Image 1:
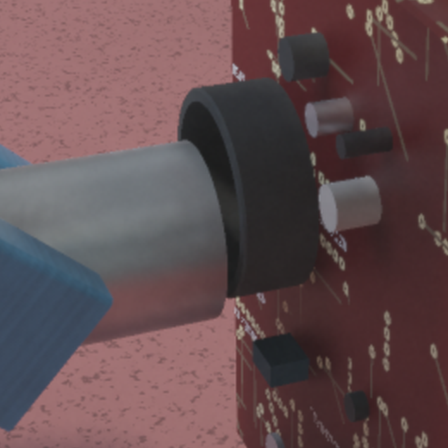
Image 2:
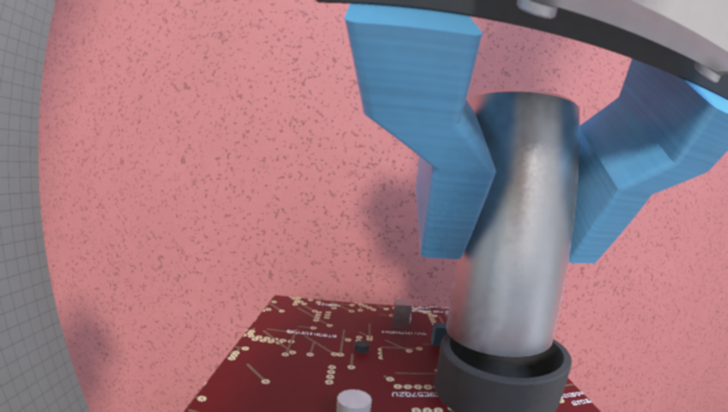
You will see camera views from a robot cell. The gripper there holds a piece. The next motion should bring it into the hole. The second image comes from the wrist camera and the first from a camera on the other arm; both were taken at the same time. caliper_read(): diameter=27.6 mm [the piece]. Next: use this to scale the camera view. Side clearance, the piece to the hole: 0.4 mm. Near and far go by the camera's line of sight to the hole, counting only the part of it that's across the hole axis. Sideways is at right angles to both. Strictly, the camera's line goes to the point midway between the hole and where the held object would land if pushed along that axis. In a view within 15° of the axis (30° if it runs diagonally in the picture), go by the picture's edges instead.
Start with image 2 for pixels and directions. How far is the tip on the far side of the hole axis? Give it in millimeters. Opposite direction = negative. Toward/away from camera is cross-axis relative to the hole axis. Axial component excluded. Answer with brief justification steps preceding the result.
Image 2: tip at [499, 332], hole at [507, 348]
Image 1: tip at [198, 229], hole at [208, 193]
Let g be the gap along the axis, d the offset away from image 2's camera, and s the offset to the right in image 2
s ≈ -2.8 mm
In image 2 it looks 3.7 mm out along the axis: 0.91 g + 0.41 d + 0.01 s = 3.7
In image 1 it looks 5.1 mm across the axis (down is positive): 0.59 d - 0.81 s = 5.1
Solving: g = 1.9 mm, d = 4.8 mm
Answer: 4.8
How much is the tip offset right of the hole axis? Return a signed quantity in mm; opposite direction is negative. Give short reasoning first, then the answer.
Tip at [499, 332], hole at [507, 348]
Gap along the axis ≈ 1.9 mm
Pushed straight in, it lands at [498, 338]
Its miss has a component of 11.0 px left
Scale that way ≈ 3.97 px/mm
Offset = 11.0 / 3.97 = 2.8 mm
Answer: -2.8
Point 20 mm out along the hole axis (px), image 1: [77, 216]
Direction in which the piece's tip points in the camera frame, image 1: [0.88, -0.14, 0.45]
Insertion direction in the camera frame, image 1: [0.88, -0.14, 0.45]
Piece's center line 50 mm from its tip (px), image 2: [523, 128]
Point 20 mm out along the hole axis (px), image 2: [522, 267]
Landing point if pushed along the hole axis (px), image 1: [210, 227]
